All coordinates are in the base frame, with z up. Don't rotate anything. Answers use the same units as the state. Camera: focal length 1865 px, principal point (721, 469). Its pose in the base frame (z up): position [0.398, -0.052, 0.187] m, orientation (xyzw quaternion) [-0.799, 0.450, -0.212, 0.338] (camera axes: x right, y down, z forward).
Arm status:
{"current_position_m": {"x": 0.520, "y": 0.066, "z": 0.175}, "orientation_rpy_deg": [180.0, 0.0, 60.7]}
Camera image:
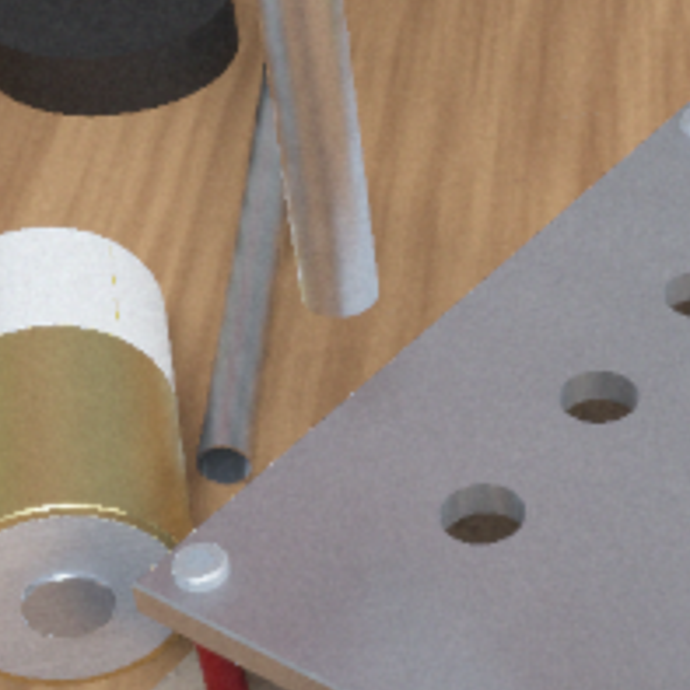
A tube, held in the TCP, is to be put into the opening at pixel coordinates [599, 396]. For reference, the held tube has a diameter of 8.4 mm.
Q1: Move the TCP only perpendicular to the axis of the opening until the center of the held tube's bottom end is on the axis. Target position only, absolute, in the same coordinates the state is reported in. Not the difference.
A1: {"x": 0.547, "y": 0.050, "z": 0.175}
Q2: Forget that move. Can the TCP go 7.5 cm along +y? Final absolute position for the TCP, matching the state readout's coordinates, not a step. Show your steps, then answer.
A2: Now at {"x": 0.520, "y": 0.066, "z": 0.175}
Move by {"x": 0.000, "y": 0.075, "z": 0.000}
x: 0.520 + 0.000 = 0.520
y: 0.066 + 0.075 = 0.141
z: 0.175 + 0.000 = 0.175
=> {"x": 0.520, "y": 0.141, "z": 0.175}
